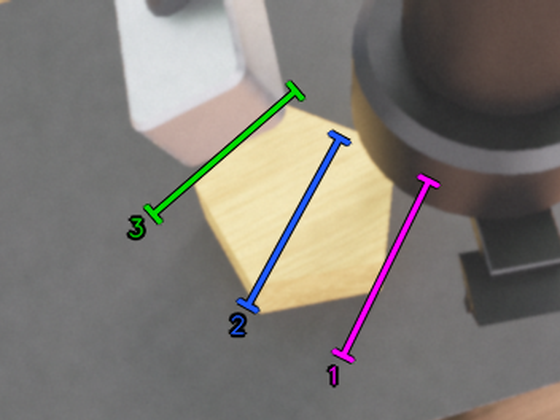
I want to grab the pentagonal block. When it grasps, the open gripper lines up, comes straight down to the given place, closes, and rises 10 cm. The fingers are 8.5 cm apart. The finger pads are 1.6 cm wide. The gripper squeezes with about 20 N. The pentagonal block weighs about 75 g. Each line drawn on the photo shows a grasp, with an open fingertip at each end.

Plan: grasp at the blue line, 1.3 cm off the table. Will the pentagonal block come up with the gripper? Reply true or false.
true
